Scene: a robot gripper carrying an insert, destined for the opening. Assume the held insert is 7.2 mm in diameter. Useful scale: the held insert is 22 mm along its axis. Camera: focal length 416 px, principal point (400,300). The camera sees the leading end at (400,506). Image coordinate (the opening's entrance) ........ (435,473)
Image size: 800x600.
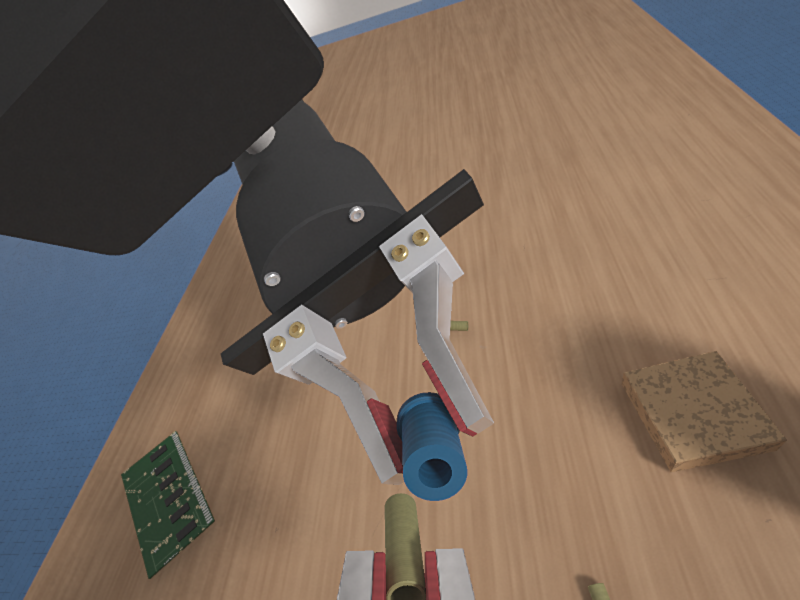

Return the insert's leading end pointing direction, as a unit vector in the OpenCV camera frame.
[-0.05, -0.24, 0.97]
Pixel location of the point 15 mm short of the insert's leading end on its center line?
(404,563)
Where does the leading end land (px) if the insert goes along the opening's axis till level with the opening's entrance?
(400,498)
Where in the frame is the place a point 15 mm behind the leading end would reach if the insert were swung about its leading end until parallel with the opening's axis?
(400,562)
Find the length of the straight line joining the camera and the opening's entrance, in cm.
10.4 cm
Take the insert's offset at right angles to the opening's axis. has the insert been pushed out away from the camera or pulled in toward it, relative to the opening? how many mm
pushed out away from the camera, 6.0 mm
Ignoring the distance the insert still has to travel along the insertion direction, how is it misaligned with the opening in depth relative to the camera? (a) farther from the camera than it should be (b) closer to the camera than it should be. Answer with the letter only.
a
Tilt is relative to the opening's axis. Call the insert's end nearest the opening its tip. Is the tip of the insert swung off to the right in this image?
No.
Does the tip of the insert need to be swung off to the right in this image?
Yes.
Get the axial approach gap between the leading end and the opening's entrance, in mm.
2.8
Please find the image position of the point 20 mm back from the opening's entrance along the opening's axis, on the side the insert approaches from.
(444,543)
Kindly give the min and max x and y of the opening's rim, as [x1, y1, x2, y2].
[418, 458, 452, 488]
